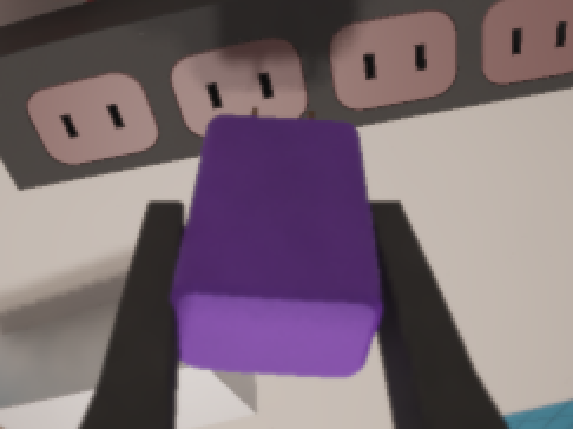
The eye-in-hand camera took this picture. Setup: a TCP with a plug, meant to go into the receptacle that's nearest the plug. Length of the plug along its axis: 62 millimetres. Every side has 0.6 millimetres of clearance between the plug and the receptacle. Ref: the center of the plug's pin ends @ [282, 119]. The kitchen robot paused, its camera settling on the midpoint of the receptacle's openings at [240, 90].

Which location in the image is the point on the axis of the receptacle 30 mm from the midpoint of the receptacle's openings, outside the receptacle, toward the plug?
[244, 172]
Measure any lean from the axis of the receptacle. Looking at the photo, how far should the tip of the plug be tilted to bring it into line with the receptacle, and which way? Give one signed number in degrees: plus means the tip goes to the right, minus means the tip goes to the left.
-6°
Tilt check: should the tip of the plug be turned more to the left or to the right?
left
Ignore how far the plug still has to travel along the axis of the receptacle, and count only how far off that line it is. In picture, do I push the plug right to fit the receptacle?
No
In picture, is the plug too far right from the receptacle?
Yes
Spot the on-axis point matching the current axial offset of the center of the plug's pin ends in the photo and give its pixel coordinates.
[241, 114]
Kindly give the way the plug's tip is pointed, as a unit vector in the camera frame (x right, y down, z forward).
[0.10, -0.60, 0.79]
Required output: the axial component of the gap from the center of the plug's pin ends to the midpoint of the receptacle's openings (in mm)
10 mm
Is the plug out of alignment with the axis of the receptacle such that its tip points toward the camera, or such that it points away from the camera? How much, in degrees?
Away, 4°
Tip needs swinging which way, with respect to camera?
Toward the camera.
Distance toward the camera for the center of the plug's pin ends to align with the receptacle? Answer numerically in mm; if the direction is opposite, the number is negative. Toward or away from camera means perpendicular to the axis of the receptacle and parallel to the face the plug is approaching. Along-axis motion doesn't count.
+3
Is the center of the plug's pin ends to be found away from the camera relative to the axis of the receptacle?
Yes
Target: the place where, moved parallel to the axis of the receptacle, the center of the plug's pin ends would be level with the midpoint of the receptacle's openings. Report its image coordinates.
[279, 96]
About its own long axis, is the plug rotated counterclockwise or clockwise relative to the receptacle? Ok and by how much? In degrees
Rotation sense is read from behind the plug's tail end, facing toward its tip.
Clockwise, 13°
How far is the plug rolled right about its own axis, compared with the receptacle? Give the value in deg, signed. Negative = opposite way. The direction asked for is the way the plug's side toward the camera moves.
+13
